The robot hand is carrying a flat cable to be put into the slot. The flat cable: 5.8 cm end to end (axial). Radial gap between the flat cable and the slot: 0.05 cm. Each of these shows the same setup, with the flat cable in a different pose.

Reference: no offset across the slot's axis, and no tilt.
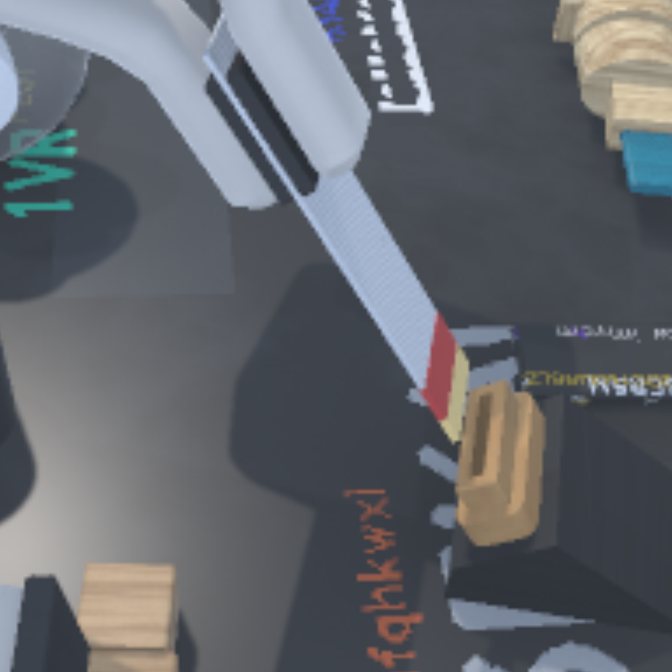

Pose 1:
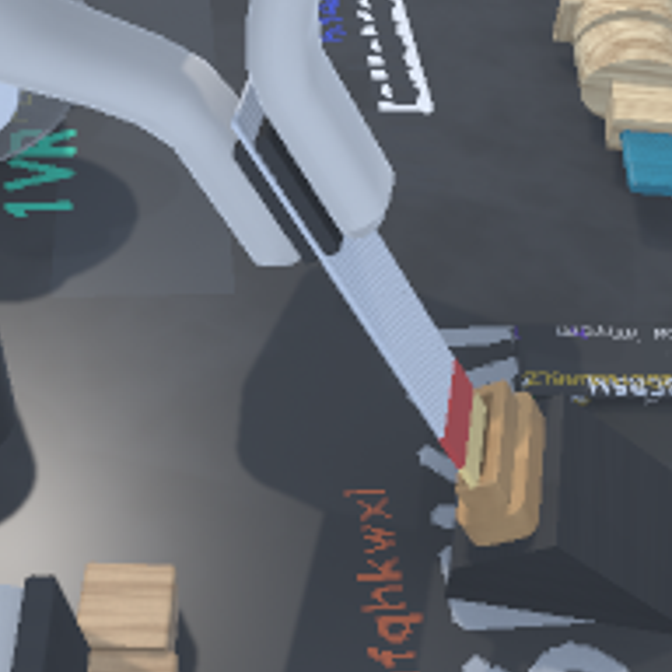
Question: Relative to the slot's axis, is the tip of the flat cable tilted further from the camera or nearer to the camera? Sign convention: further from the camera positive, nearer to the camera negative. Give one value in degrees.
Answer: 0
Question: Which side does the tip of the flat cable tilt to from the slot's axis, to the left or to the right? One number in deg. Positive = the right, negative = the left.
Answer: 0
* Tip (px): (478, 446)
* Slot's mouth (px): (480, 432)
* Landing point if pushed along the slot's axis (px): (479, 447)
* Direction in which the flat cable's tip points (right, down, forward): [0.48, 0.60, 0.64]

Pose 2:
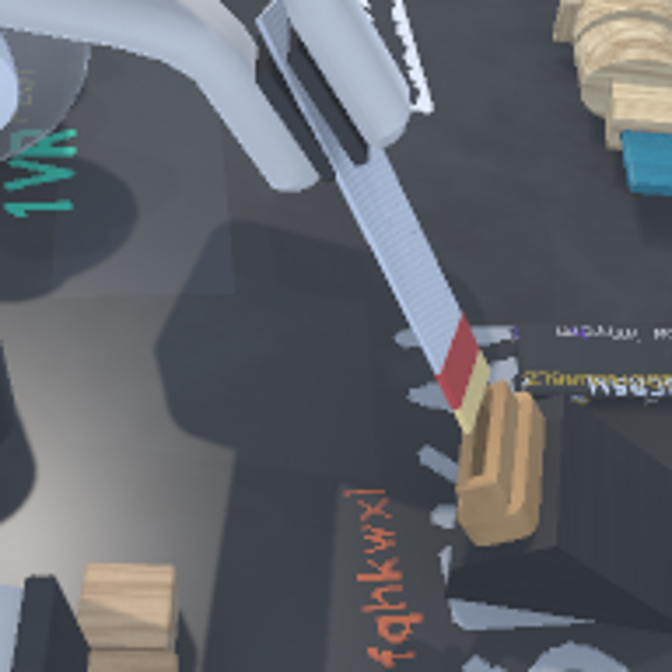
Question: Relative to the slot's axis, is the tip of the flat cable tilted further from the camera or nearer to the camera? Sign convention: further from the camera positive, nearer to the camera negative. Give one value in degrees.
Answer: -9
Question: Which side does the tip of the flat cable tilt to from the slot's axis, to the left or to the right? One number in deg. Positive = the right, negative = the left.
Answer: -5
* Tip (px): (478, 401)
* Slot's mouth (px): (480, 432)
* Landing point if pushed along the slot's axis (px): (483, 410)
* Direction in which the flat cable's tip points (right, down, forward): [0.44, 0.73, 0.52]

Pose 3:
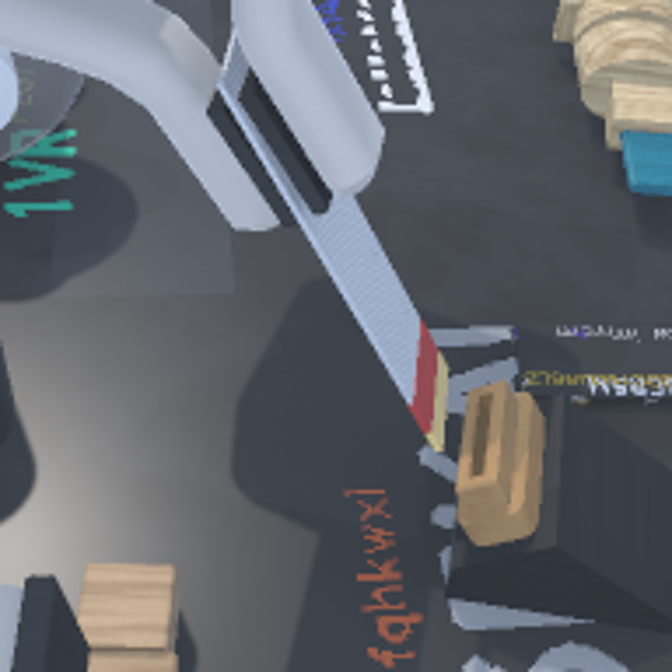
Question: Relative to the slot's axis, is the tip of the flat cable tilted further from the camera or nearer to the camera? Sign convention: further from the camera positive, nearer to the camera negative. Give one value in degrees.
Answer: 7
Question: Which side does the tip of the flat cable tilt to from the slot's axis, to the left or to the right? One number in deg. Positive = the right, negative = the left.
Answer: -2
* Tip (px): (442, 409)
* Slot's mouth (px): (480, 432)
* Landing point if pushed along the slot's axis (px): (460, 436)
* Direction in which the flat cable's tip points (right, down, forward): [0.42, 0.55, 0.72]

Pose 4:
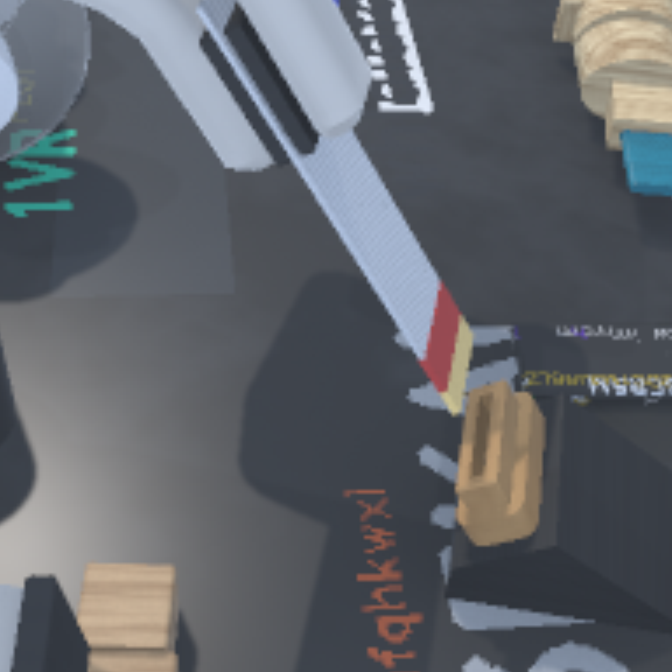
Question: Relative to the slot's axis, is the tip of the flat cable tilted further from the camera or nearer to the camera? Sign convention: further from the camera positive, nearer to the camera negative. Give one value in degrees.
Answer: 0
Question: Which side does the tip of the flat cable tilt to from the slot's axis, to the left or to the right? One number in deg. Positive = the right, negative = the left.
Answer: 0
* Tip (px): (463, 374)
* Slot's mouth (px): (480, 432)
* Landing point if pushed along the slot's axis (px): (494, 425)
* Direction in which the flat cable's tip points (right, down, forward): [0.48, 0.60, 0.63]

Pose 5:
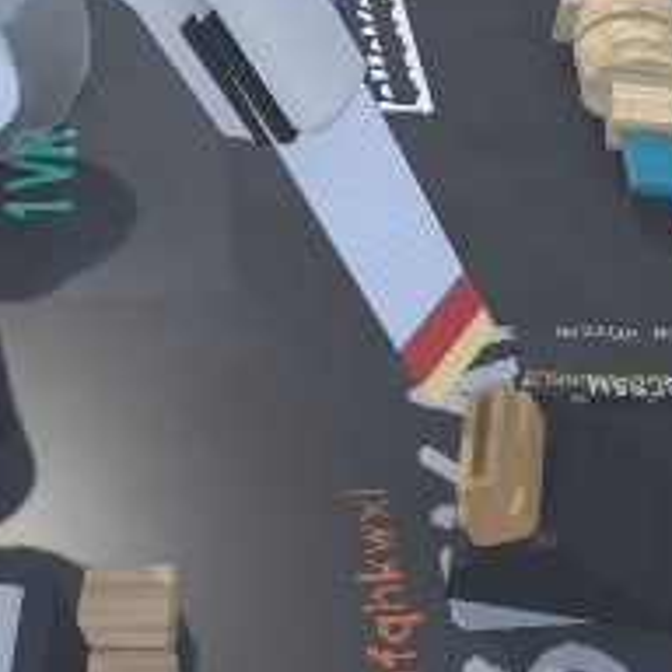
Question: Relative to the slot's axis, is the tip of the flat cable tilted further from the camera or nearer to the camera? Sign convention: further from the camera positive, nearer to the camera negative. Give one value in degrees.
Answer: -3
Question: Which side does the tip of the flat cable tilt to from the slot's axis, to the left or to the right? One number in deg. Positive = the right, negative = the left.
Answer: -2
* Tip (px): (463, 367)
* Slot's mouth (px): (480, 432)
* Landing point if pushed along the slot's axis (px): (498, 424)
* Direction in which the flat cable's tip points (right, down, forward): [0.47, 0.65, 0.60]

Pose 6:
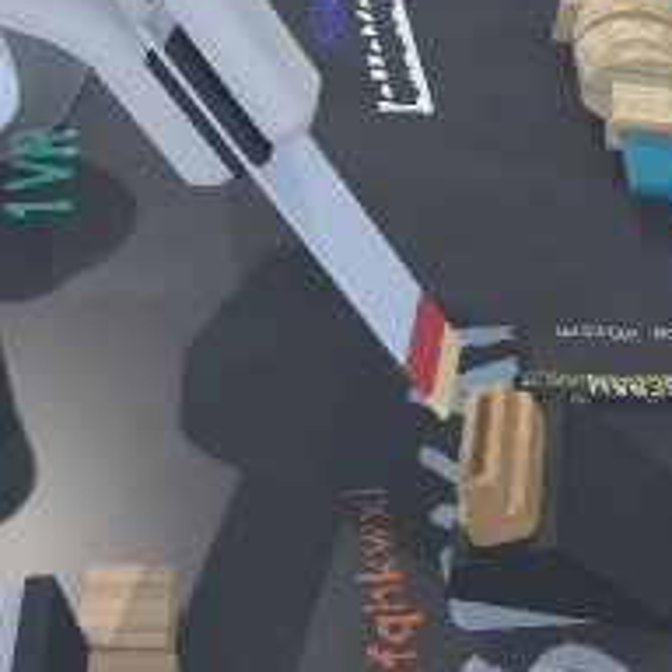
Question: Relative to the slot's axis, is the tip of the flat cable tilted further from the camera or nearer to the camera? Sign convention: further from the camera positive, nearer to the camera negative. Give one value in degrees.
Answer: -4
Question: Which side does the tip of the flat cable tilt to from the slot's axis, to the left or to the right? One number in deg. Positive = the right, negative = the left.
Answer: 4
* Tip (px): (451, 379)
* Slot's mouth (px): (480, 432)
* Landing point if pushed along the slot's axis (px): (487, 436)
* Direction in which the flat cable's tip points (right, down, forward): [0.56, 0.60, 0.57]

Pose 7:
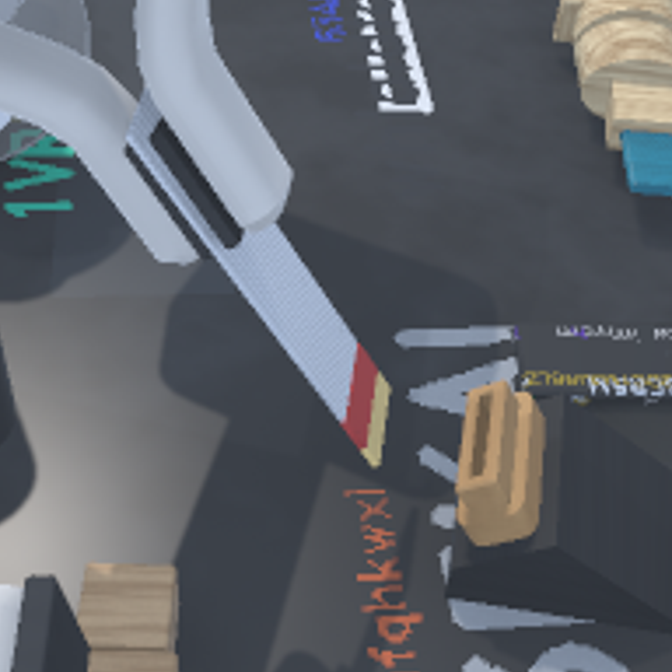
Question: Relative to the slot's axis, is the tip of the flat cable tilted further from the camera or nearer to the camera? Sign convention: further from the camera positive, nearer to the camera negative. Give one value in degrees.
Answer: 4
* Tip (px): (381, 426)
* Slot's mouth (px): (480, 432)
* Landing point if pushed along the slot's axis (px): (391, 440)
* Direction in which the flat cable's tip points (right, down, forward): [0.46, 0.56, 0.69]
